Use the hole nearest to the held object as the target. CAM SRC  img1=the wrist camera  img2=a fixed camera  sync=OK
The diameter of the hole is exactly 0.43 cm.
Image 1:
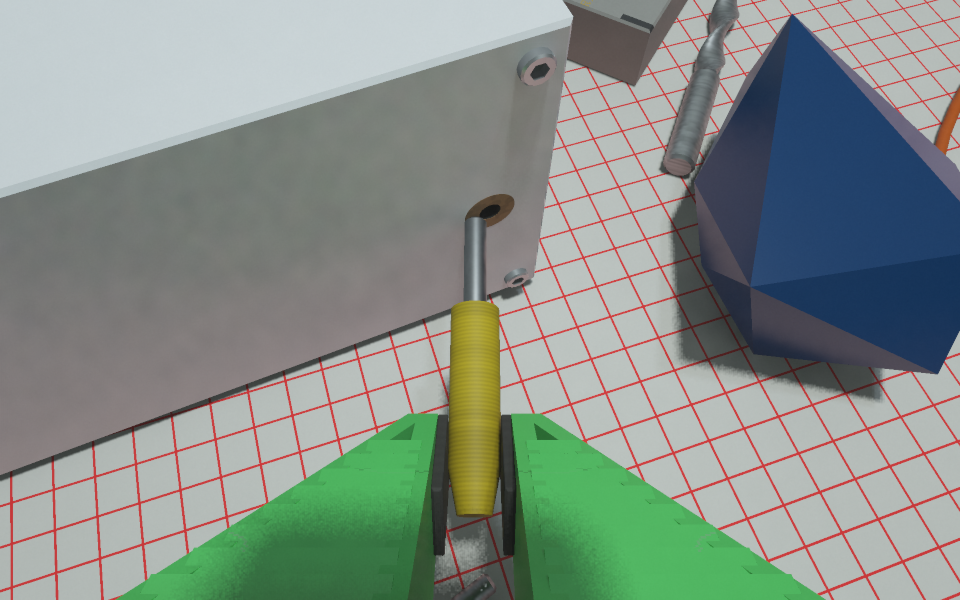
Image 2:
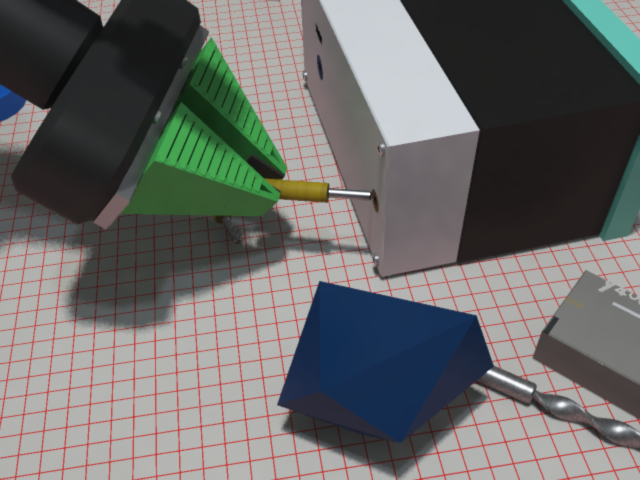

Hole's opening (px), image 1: (489, 211)
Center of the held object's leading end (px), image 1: (475, 220)
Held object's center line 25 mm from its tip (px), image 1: (475, 348)
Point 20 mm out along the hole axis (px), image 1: (534, 302)
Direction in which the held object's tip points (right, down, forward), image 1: [0.00, -0.91, 0.41]
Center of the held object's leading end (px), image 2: (371, 195)
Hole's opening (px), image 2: (375, 200)
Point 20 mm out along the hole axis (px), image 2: (327, 209)
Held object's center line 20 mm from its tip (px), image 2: (323, 192)
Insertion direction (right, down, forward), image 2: [0.97, -0.19, 0.12]
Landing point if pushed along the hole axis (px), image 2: (373, 195)
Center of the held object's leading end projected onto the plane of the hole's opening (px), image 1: (474, 217)
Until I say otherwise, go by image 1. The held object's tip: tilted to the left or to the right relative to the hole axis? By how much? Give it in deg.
22° right
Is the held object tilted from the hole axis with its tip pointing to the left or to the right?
Right
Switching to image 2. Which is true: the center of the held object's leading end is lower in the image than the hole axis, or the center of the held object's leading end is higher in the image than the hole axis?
Higher
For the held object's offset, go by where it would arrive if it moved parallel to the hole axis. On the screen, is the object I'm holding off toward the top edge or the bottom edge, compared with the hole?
top
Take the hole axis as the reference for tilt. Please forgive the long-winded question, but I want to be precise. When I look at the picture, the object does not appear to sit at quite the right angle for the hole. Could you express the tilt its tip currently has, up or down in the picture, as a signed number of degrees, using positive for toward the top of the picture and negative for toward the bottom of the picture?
-15°
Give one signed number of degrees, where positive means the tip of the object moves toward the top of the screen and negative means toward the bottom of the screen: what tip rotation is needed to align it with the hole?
15
